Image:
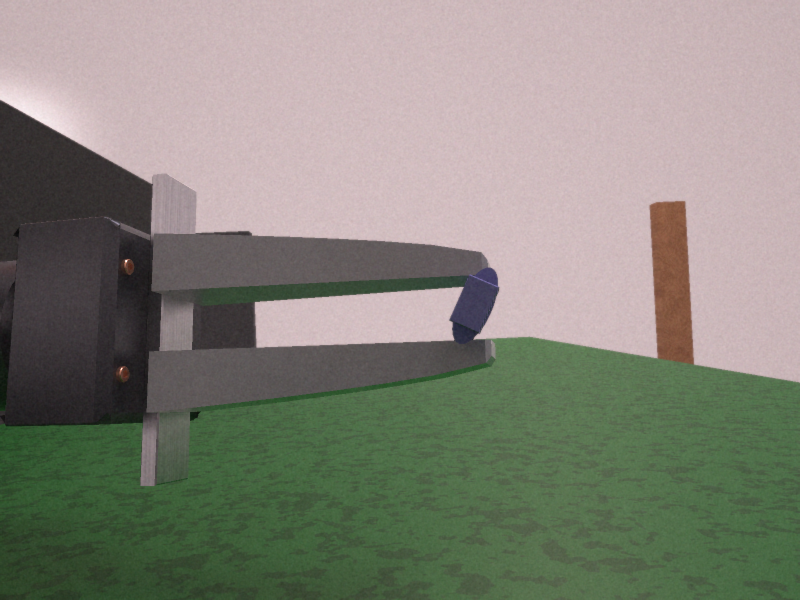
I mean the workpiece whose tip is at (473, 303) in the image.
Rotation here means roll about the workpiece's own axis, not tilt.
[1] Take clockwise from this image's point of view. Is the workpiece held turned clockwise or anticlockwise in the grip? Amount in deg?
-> 26° clockwise
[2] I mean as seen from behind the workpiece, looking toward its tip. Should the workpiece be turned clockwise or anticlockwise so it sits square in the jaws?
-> clockwise
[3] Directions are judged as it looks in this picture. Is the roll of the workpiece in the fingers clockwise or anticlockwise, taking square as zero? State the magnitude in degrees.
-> 26° clockwise
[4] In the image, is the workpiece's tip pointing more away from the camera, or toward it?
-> toward
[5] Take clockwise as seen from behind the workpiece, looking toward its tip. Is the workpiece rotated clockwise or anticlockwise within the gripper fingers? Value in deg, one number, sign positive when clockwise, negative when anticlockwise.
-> -26
